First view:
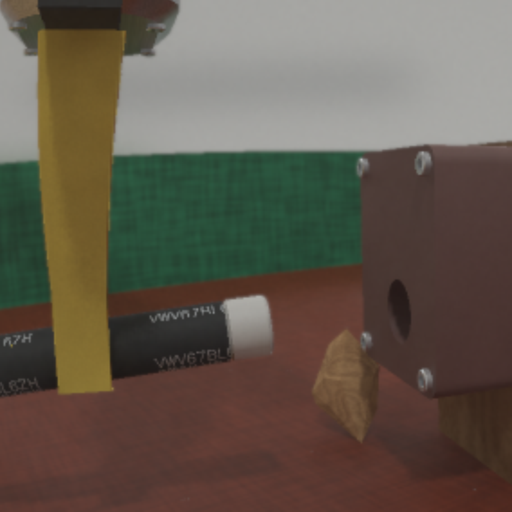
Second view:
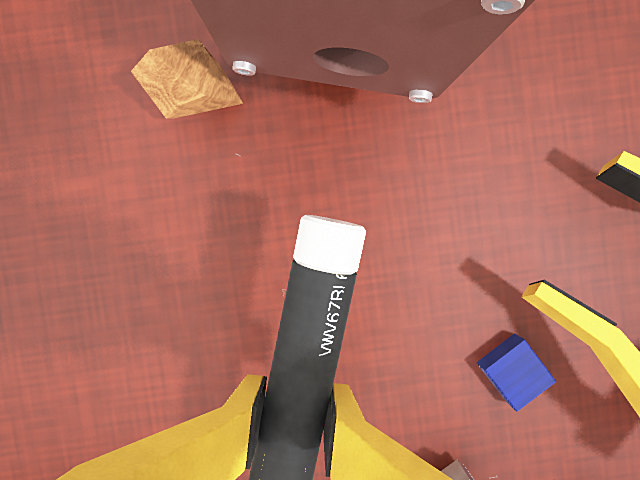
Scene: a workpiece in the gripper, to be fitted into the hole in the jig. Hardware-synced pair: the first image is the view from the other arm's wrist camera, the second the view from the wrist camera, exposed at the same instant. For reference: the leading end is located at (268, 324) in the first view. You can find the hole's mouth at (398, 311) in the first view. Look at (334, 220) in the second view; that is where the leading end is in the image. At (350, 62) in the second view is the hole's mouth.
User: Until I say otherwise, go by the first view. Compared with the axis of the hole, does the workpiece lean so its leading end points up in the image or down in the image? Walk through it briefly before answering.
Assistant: Leading end at (268, 324)
50 mm back along its center line: (99, 350)
If it were straight, that would be at (97, 341)
The difference has a component of 9.1 px down in the image
At about 3.58 px/mm, that's 9.1 / 3.58 = 2.5 mm
Its back end leans asin(2.5 / 50) = 3° that way, so its leading end points up in the image
So: Up

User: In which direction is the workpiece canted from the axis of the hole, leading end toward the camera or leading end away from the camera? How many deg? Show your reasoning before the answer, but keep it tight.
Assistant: If it were straight, the workpiece would be seen about 80° from end-on
It's seen about 84° from end-on
Its back end leans 84 - 80 = 4° away from the camera, so its leading end points toward the camera
So: Toward, 4°

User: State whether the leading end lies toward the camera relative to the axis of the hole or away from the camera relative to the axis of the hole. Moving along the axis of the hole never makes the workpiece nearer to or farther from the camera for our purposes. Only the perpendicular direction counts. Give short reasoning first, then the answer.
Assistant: The first view: leading end at (268, 324), hole at (398, 311)
The second view: leading end at (334, 220), hole at (350, 62)
Let g be the gap along the axis, d the offset away from the first view's camera, and s the offset downward in the first view
s ≈ 0.5 mm
In the first view it looks 38.1 mm out along the axis: 0.94 g + 0.35 d = 38.1
In the second view it looks 2.0 mm across the axis (right is positive): -0.98 d + 0.18 s = 2.0
Solving: g = 41.3 mm, d = -1.9 mm
So: Toward
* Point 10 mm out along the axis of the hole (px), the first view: (368, 314)
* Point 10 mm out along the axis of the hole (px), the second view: (344, 101)
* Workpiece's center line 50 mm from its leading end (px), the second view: (297, 398)
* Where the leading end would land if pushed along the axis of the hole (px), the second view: (358, 64)
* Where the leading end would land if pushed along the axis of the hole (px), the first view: (401, 312)
